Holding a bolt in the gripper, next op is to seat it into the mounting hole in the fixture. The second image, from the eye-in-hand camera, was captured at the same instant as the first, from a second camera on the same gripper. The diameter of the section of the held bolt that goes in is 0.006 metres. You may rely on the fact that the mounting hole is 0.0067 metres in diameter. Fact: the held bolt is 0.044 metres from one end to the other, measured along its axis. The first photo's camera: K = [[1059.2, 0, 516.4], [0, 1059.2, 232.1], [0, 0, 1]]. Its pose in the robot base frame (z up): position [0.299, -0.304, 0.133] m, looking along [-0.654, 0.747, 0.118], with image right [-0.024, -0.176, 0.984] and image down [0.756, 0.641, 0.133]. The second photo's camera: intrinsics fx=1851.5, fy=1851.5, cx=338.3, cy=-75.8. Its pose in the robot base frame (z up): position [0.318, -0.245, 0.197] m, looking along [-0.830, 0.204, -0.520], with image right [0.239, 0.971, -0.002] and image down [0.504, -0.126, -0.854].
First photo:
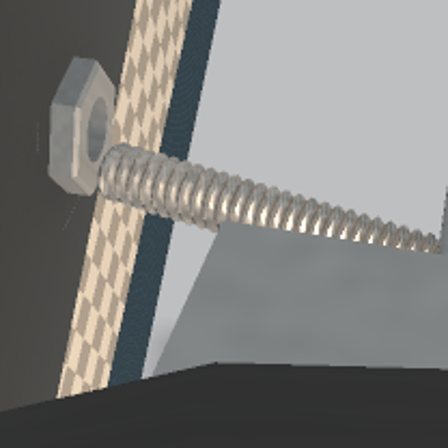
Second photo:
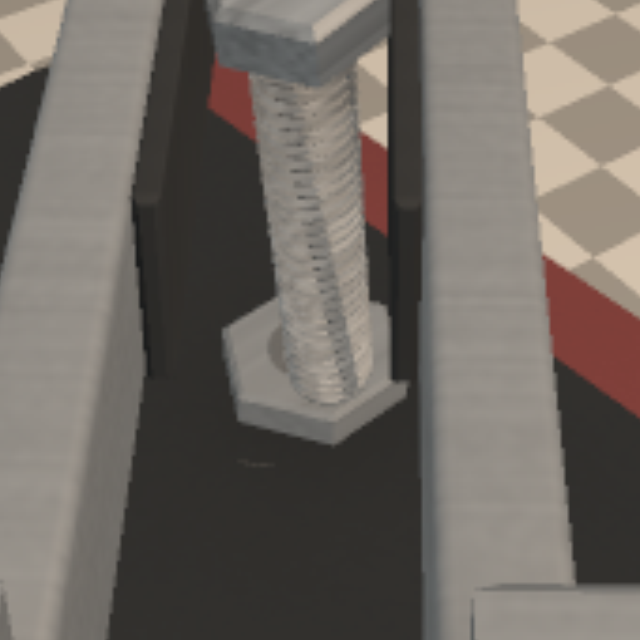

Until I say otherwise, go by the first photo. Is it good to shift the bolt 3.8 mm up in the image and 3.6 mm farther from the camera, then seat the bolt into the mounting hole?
No. Swing the bolt's tail end 8 degrees up in the image and 16 degrees farther from the camera, pivoting on its tip. Then make that move, and guide it straight in.
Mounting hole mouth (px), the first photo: (97, 129)
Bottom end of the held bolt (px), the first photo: (114, 170)
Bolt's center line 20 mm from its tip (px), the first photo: (302, 227)
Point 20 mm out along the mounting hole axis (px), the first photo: (298, 158)
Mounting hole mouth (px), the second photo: (313, 346)
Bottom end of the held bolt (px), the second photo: (329, 367)
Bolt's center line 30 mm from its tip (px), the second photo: (307, 114)
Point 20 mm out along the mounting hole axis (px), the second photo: (311, 123)
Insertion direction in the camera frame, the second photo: [0.00, 0.85, 0.52]
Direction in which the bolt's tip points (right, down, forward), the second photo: [0.04, 0.65, 0.76]
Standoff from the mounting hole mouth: 3.0 mm
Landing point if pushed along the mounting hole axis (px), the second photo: (329, 399)
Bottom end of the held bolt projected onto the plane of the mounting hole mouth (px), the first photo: (81, 166)
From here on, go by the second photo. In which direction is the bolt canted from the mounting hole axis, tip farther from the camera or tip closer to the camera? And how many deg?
Farther, 18 degrees
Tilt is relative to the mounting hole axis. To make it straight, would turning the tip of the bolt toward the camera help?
Yes
